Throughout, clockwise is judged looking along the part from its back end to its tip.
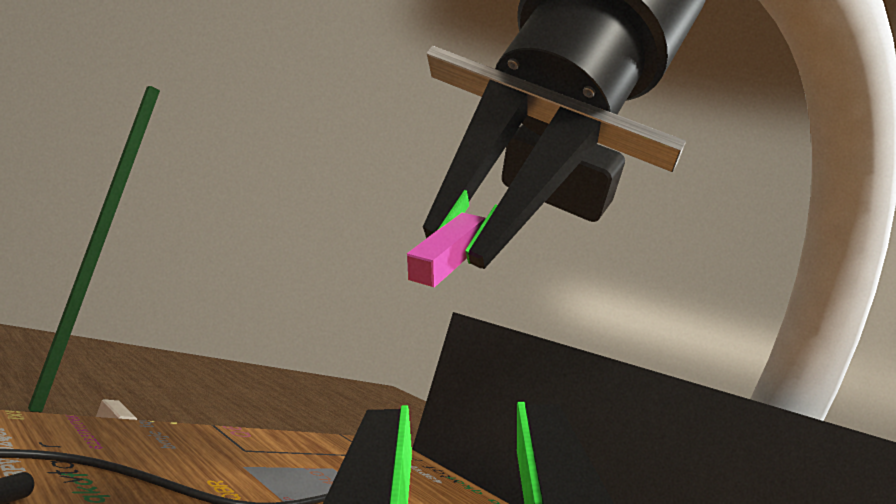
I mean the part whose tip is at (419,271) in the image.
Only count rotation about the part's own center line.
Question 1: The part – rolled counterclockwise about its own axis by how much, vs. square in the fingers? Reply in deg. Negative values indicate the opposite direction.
-14
